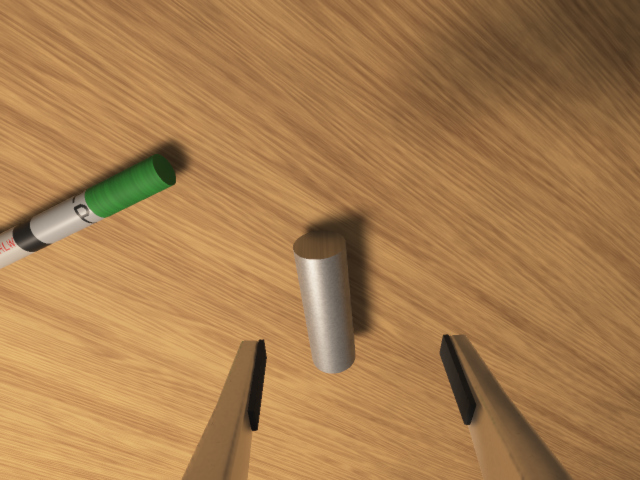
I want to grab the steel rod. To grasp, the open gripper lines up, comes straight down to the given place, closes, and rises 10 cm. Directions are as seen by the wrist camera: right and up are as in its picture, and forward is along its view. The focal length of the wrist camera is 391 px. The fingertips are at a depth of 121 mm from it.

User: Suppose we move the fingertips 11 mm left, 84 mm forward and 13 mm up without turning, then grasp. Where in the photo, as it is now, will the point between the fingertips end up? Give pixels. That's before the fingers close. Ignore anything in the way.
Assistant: (319, 277)

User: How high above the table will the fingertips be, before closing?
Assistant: 21 mm

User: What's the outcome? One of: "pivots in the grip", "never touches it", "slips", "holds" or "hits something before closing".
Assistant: slips
